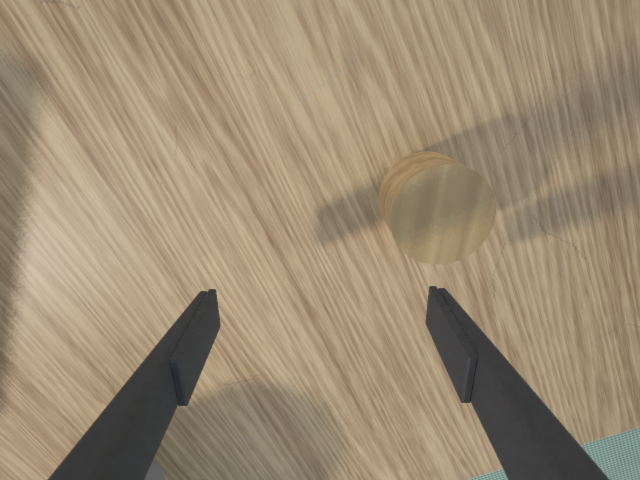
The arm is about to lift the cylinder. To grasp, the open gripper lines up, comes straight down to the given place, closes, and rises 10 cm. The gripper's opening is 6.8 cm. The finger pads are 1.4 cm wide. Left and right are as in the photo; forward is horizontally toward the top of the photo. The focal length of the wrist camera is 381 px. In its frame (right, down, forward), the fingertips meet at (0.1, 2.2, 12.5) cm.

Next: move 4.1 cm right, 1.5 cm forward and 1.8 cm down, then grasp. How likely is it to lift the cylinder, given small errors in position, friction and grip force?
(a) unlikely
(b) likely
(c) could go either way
c

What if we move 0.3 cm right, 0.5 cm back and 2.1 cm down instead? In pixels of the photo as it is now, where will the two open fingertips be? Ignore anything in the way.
(242, 289) and (419, 287)

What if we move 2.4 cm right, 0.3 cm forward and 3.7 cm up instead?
(281, 381) and (574, 378)

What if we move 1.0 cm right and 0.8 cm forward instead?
(248, 284) and (462, 282)
